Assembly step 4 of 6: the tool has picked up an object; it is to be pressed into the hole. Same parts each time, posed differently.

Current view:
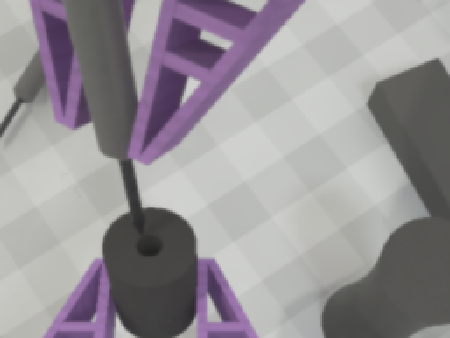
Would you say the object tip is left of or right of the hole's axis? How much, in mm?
Left, 1 mm

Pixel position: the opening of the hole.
[149, 245]

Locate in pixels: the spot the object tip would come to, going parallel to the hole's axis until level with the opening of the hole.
[141, 235]

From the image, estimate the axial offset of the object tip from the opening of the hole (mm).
0 mm

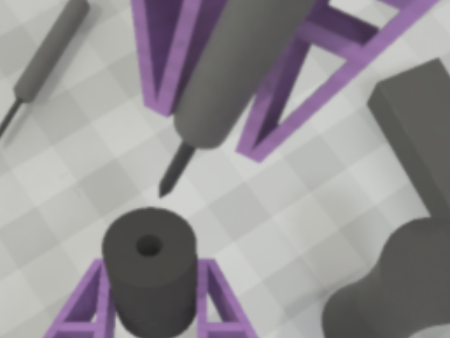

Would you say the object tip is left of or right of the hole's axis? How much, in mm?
Right, 3 mm

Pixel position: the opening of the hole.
[149, 245]

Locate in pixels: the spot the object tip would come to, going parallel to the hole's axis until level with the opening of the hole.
[165, 252]

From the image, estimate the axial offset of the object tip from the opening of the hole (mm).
16 mm

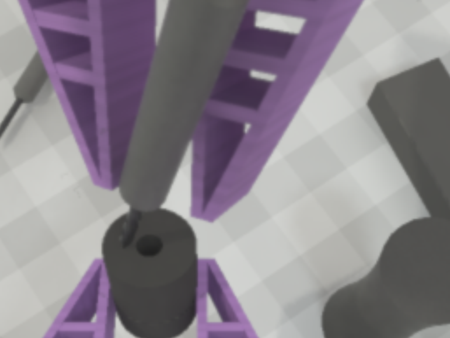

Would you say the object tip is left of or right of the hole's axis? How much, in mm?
Left, 5 mm

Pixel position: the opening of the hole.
[149, 245]

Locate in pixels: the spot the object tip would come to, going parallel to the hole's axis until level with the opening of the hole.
[123, 248]

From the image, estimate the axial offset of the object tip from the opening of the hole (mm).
0 mm

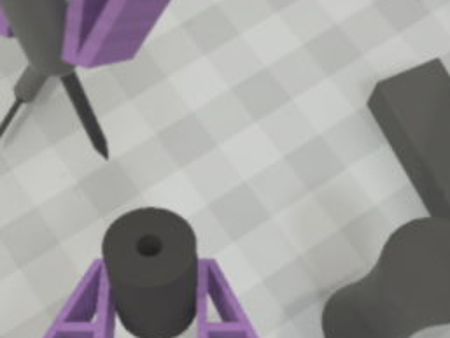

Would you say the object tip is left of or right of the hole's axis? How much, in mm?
Left, 5 mm

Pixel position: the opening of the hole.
[149, 245]

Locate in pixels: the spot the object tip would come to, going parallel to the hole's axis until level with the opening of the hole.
[122, 233]

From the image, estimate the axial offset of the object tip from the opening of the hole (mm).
20 mm

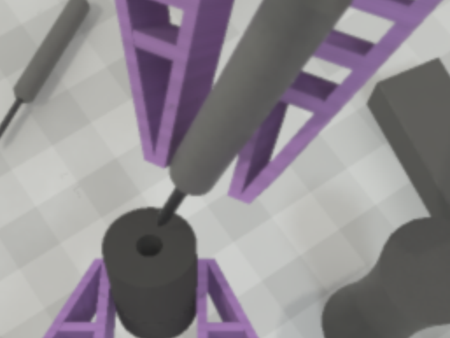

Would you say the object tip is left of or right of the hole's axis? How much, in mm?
Right, 2 mm

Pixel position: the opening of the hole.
[149, 245]

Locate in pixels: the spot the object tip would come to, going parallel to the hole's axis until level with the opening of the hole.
[158, 232]

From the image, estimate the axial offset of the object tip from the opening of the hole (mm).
2 mm

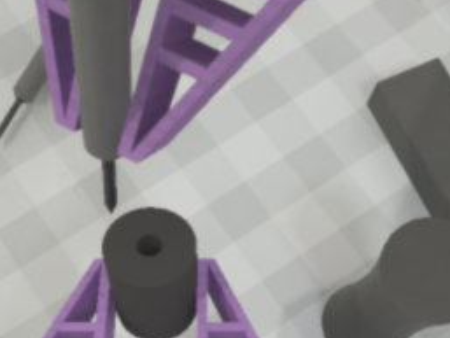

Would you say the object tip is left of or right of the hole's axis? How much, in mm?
Left, 6 mm

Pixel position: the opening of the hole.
[149, 245]

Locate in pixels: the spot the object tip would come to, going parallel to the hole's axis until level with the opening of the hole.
[112, 216]

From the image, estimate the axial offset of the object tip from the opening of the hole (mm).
1 mm

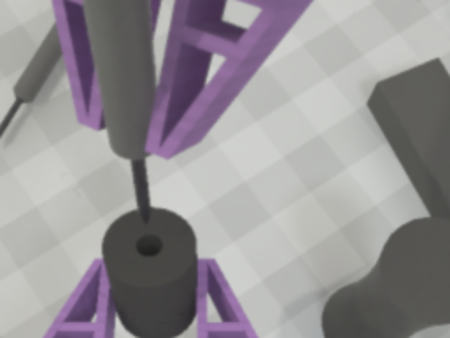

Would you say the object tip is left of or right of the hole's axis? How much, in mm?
0 mm

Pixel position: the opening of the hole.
[149, 245]

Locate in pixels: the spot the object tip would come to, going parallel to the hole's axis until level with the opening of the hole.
[149, 245]

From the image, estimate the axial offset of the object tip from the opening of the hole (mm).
7 mm

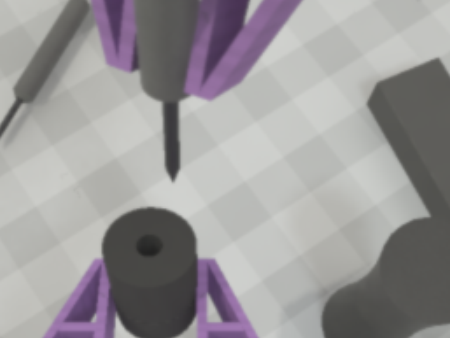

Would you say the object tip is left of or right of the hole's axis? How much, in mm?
Right, 5 mm

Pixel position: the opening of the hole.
[149, 245]

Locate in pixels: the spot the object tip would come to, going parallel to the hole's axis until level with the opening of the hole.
[177, 244]

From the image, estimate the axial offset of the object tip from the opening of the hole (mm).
18 mm
